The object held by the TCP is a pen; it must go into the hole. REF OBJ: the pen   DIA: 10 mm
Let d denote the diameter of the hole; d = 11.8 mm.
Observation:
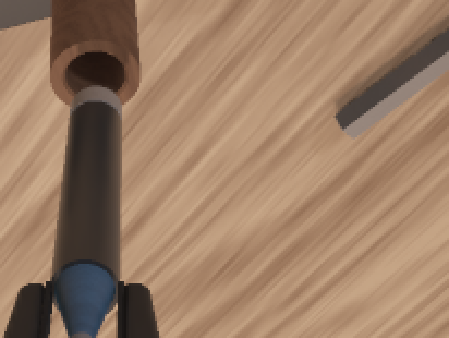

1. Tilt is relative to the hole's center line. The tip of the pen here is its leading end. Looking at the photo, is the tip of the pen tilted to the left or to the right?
To the right.
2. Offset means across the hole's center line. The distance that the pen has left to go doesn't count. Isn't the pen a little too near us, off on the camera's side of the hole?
No
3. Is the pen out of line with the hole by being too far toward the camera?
No
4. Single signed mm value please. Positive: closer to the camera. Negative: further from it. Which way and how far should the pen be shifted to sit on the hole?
1
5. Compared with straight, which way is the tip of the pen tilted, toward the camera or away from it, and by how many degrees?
Away from the camera, 17.0°
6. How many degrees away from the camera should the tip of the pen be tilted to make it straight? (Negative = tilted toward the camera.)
-17.0°
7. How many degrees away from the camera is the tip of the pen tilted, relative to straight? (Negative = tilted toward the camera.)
17.0°
